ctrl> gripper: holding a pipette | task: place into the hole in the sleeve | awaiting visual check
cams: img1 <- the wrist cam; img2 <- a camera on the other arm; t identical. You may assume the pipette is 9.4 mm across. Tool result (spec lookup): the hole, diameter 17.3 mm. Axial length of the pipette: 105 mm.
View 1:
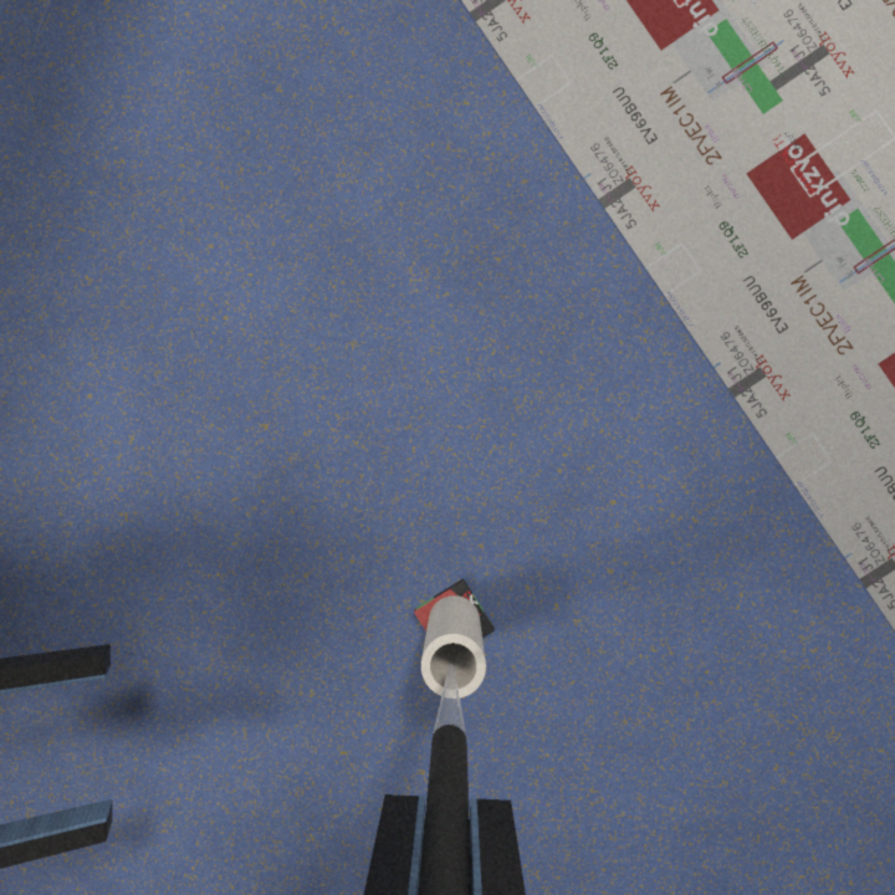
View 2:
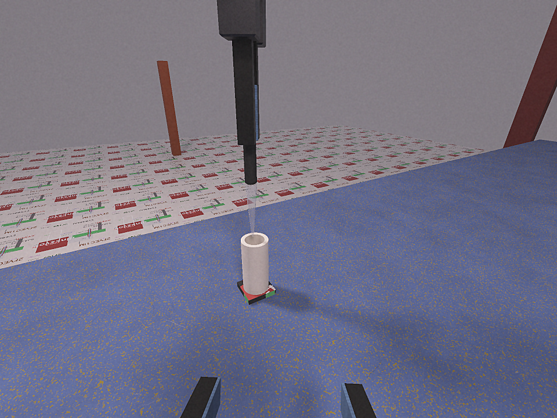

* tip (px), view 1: x=451, y=667
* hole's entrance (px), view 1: x=453, y=666
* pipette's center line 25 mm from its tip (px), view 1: x=450, y=699
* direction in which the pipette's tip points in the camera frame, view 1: [0.03, 0.00, 1.00]
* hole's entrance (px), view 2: x=254, y=239
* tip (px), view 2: x=252, y=236
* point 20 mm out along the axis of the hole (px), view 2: x=253, y=219
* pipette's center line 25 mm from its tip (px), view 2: x=251, y=209
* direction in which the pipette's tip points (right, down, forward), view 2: [-0.01, 0.90, 0.43]
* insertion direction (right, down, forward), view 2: [-0.01, 0.90, 0.43]
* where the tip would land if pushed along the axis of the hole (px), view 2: x=253, y=239
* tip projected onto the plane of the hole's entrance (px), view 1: x=451, y=662
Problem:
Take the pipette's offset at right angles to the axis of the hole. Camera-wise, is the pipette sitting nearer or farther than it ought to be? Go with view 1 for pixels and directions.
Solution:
nearer
